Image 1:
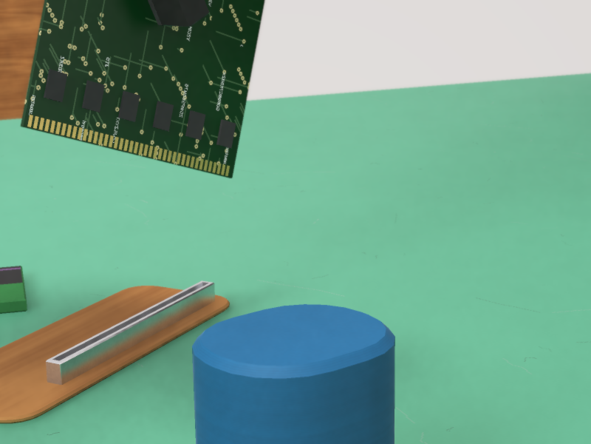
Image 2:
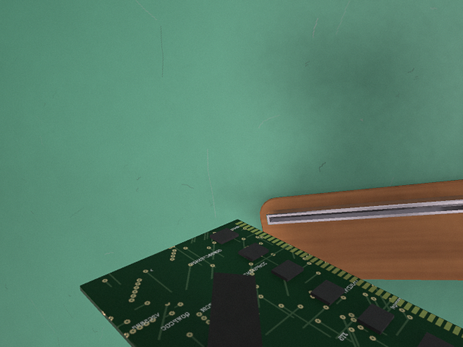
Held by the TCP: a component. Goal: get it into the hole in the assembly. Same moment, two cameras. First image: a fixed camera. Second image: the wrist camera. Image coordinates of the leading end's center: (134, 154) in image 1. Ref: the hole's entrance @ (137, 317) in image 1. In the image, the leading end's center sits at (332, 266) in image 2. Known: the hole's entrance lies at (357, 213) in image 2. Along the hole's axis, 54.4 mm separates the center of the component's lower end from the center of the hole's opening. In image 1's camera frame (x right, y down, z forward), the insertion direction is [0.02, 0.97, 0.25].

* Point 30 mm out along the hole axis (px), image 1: (133, 230)
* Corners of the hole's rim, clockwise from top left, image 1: (54, 358), (201, 282), (207, 283), (61, 359)
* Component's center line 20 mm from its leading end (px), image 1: (145, 93)
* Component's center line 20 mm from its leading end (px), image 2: (297, 293)
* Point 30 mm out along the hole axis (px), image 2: (349, 238)
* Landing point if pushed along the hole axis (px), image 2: (351, 214)
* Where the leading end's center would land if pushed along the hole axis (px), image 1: (142, 315)

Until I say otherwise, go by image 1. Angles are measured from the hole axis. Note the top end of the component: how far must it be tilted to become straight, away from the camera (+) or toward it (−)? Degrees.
-15°

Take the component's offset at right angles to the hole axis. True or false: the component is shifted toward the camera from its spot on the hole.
False

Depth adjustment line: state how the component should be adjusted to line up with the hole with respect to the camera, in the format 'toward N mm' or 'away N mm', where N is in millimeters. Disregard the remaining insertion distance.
toward 2 mm

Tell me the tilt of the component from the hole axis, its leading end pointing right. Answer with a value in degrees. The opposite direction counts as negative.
-13

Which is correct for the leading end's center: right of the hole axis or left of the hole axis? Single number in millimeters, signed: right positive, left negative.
2

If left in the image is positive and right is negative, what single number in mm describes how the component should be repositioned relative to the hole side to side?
+2 mm

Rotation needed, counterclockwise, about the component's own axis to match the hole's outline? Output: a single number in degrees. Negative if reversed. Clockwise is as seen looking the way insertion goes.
19

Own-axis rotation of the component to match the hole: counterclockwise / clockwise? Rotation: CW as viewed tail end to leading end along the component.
Counterclockwise

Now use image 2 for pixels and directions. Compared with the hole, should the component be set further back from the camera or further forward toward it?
Further forward

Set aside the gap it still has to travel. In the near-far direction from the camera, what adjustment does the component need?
Move it nearer the camera.
